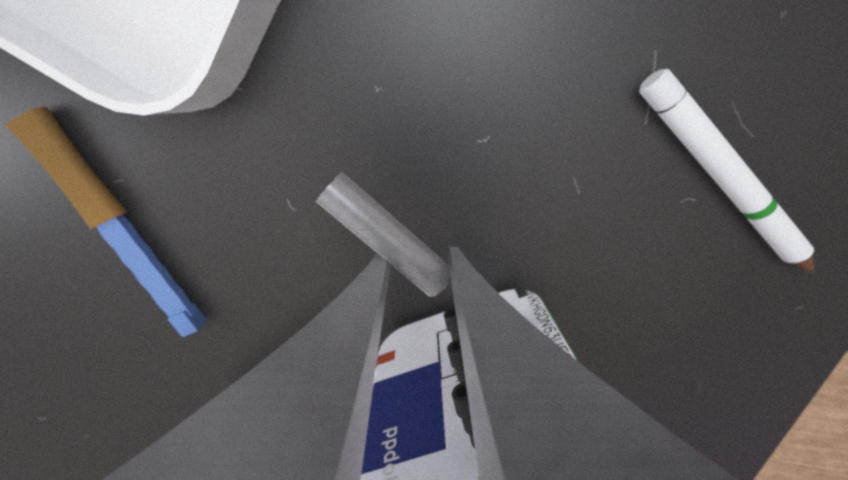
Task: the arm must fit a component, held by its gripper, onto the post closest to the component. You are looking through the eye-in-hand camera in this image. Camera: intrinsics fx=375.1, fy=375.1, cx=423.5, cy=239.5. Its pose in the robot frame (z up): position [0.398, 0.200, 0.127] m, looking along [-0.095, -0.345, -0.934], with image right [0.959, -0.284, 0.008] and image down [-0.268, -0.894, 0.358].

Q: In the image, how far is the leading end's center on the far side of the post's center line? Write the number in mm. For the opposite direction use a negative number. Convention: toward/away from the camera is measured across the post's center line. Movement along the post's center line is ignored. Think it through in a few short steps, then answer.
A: Leading end at (441, 282), post at (451, 312)
Gap along the axis ≈ 11.2 mm
Pushed straight on, it lands at (455, 316)
Its miss has a component of 5.2 px to the near side
Scale that way ≈ 1.95 px/mm
Offset = 5.2 / 1.95 = 2.7 mm
So: -2.7
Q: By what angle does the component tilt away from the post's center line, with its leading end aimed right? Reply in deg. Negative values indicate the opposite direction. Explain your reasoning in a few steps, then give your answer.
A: Leading end at (441, 282)
30 mm back along its center line: (352, 206)
If it were straight, that would be at (395, 177)
The difference has a component of 52.0 px left
At about 4.18 px/mm, that's 52.0 / 4.18 = 12.4 mm
Its back end leans asin(12.4 / 30) = 24° that way, so its leading end points right
So: 24
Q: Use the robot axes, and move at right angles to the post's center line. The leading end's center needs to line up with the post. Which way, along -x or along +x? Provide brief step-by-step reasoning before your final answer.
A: Move right ≈ -0.6 mm, along [0.99, 0.09, -0.14]
Move to the far side ≈ 2.7 mm, along [-0.14, -0.01, -0.99]
x: -0.6 × 0.99 + 2.7 × -0.14 = -1.0 mm
So: -x
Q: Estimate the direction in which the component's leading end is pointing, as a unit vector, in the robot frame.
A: [0.50, -0.86, 0.02]
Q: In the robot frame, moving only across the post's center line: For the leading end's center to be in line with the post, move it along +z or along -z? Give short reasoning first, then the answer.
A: Move right ≈ -0.6 mm, along [0.99, 0.09, -0.14]
Move to the far side ≈ 2.7 mm, along [-0.14, -0.01, -0.99]
z: -0.6 × -0.14 + 2.7 × -0.99 = -2.6 mm
So: -z
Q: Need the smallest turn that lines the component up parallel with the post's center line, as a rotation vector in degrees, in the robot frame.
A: [1, 0, -25]
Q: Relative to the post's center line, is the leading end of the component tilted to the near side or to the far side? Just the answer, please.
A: near side
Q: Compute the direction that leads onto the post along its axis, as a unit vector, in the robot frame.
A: [0.09, -1.00, 0.00]
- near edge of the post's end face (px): (453, 317)
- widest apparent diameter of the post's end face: 18 px
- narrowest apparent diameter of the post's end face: 9 px
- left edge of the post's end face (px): (443, 316)
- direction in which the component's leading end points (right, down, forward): [0.73, 0.64, 0.24]
